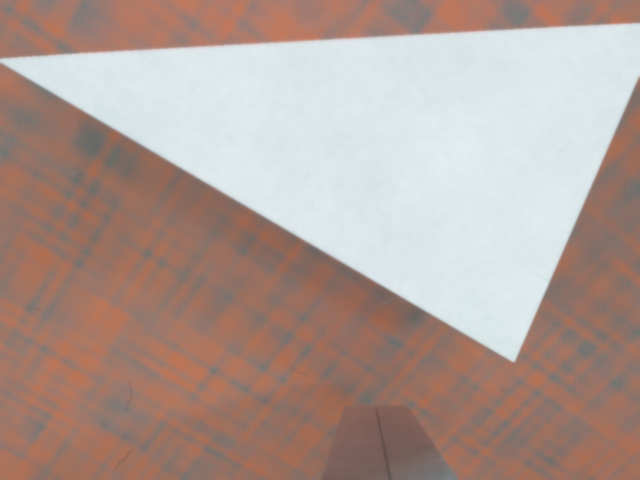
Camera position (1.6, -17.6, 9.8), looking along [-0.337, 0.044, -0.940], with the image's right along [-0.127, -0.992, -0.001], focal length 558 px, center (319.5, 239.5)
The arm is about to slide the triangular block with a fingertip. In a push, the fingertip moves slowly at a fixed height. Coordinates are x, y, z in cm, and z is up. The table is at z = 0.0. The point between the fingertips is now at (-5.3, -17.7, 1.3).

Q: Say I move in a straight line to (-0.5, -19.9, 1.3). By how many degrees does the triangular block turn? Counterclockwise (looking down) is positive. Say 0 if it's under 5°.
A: 42
